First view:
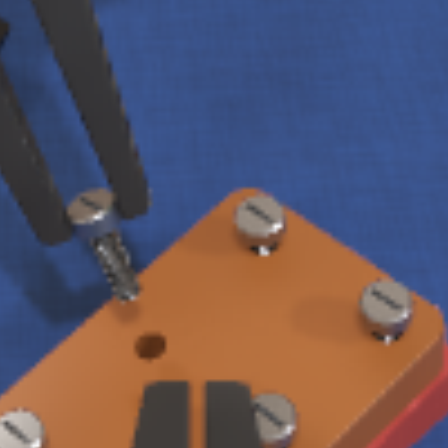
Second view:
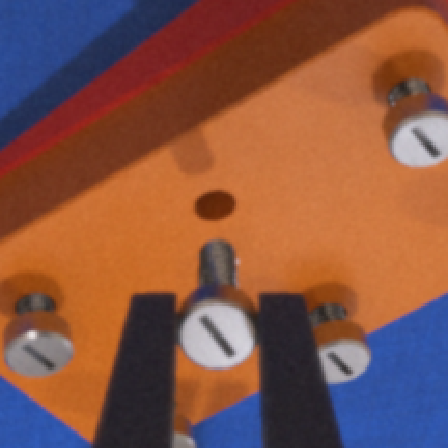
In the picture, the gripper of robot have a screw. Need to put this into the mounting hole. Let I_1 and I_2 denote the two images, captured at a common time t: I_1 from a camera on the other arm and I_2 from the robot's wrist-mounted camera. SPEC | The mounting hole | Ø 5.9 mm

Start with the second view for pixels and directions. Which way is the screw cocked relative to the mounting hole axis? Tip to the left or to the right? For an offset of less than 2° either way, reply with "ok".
right

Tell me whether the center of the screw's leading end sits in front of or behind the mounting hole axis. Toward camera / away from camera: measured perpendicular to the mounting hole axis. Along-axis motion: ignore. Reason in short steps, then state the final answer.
The second view: tip at (217, 255), mounting hole at (215, 205)
The first view: tip at (129, 293), mounting hole at (150, 346)
Let g be the gap along the axis, d the offset away from the second view's camera, and s the offset to the right in the second view
s ≈ -0.9 mm
In the second view it looks 6.3 mm out along the axis: 0.72 g + 0.7 d = 6.3
In the first view it looks 9.9 mm out along the axis: 0.57 g - 0.82 d + 0.1 s = 9.9
Solving: g = 12.3 mm, d = -3.6 mm
=> in front

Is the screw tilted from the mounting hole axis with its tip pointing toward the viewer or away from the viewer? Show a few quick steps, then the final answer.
Tip at (217, 255)
20 mm back along its center line: (217, 335)
If it were straight, that would be at (241, 377)
The difference has a component of 36.9 px toward the viewer
At about 5.39 px/mm, that's 36.9 / 5.39 = 6.8 mm
Its rear end leans asin(6.8 / 20) = 20° that way, so its tip points away from the viewer
=> away
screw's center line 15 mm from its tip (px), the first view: (100, 227)
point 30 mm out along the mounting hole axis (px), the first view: (125, 247)
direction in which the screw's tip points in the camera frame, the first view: [0.31, 0.80, 0.51]
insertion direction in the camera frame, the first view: [0.12, 0.63, 0.77]
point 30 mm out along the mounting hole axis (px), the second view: (249, 379)
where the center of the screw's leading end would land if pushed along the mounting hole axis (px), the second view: (204, 188)
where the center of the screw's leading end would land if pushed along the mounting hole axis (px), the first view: (139, 332)

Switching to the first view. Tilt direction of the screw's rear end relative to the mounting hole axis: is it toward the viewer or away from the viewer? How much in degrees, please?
19° away

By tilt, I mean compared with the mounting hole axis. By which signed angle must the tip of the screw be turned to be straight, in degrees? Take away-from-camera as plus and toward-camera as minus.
+19°

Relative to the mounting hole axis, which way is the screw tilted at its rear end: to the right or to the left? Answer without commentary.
left
